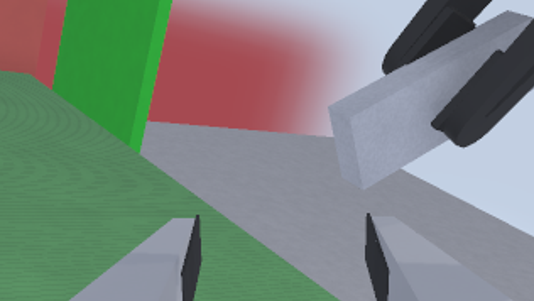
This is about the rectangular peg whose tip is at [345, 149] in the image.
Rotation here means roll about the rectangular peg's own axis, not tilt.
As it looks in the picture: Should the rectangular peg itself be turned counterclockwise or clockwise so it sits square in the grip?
clockwise
